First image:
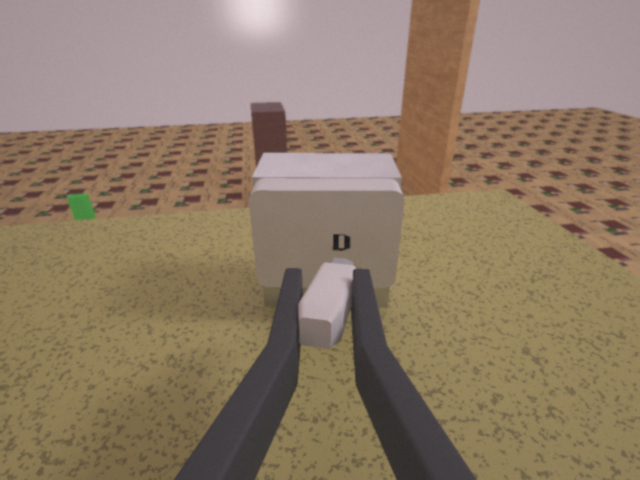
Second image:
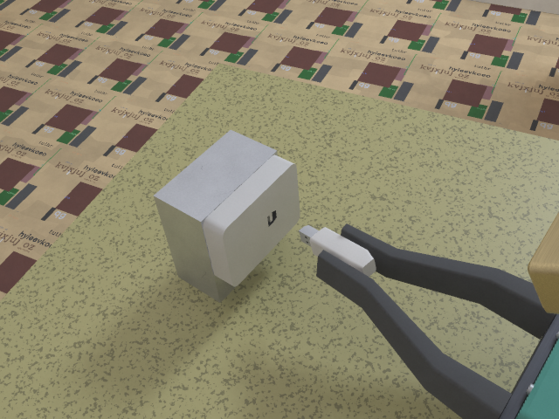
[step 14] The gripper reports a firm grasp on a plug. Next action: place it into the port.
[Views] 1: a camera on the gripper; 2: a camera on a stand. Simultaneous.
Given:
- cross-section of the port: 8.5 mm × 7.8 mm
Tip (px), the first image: (343, 267)
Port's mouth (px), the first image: (341, 242)
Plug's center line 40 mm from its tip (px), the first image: (322, 316)
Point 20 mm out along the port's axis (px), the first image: (343, 267)
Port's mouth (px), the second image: (272, 217)
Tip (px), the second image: (304, 232)
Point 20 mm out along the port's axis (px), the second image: (300, 232)
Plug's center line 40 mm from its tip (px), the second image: (355, 261)
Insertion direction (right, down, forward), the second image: [-0.79, -0.39, 0.46]
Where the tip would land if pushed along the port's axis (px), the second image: (271, 215)
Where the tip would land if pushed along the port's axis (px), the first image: (341, 238)

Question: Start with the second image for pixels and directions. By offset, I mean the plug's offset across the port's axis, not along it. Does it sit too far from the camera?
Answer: No.

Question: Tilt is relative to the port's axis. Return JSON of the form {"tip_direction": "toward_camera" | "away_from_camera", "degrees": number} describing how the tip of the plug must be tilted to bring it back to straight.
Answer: {"tip_direction": "toward_camera", "degrees": 16.7}

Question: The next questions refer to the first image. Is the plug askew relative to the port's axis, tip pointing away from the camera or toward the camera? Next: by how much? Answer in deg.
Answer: Away, 13.6°

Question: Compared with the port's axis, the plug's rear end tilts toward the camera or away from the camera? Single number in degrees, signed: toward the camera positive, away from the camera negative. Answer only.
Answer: 13.6
